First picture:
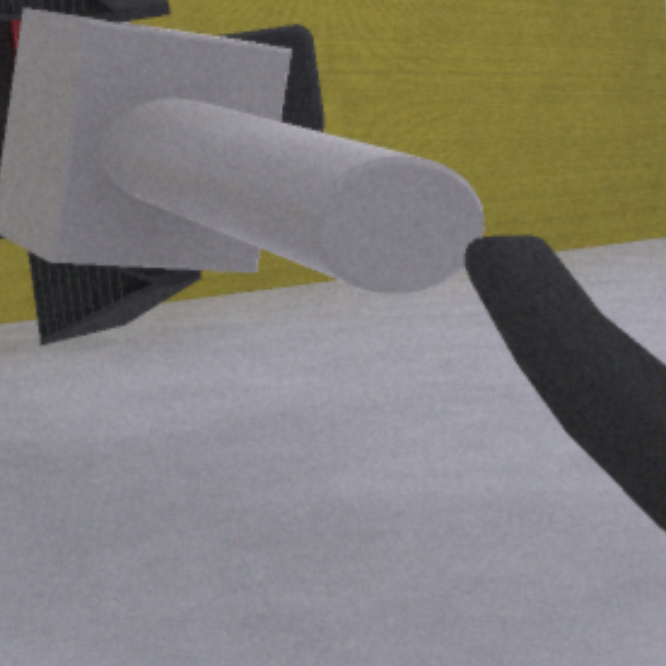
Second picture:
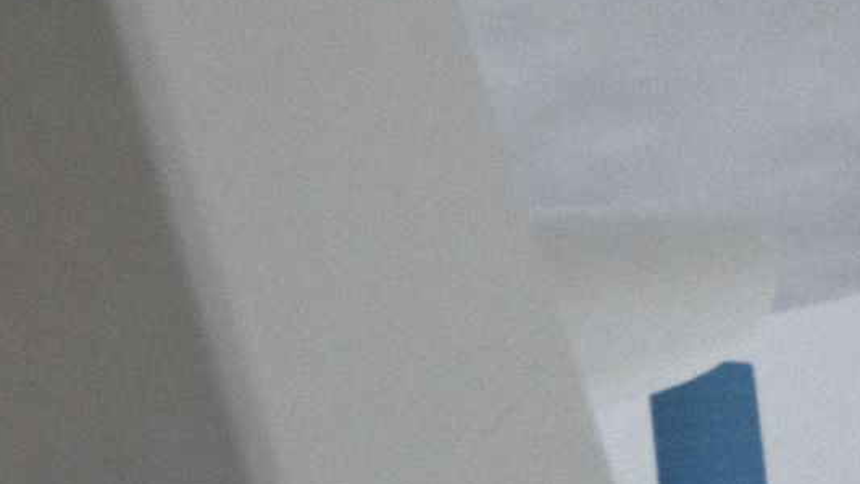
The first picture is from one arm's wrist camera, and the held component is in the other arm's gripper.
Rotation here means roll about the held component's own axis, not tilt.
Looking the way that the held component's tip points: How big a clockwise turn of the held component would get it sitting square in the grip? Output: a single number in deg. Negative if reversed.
+16

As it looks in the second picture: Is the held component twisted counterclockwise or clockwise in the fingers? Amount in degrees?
counterclockwise, 16°
